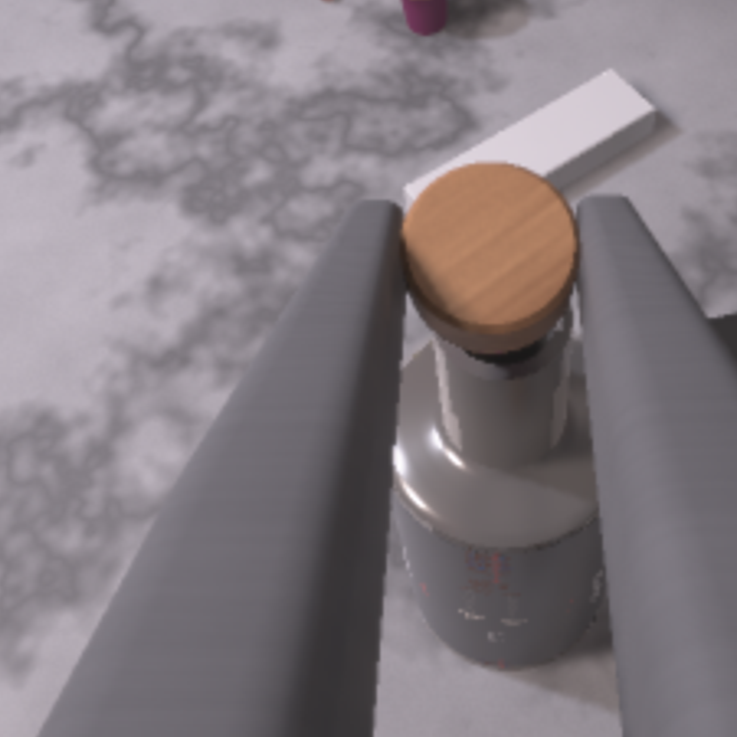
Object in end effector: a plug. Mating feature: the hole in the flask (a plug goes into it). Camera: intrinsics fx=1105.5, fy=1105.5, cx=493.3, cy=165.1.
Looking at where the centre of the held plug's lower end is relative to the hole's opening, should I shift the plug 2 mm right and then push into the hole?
Not yet. Swing the plug's upper end 16 deg away from the camera, pivoting on its tip. Then make that move, and push it straight in.
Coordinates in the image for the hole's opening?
(502, 316)
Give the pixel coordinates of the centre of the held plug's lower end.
(491, 311)
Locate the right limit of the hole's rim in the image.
(556, 314)
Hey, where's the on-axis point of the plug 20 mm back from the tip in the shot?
(490, 273)
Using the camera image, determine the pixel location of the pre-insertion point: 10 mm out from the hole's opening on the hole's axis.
(501, 283)
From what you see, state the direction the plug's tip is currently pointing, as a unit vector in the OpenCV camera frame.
[0.00, 0.39, 0.92]
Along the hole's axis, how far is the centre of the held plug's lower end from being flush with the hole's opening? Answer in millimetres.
2 mm
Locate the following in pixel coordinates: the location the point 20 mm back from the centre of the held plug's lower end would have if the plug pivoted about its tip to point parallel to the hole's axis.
(488, 240)
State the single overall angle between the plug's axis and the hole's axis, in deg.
16
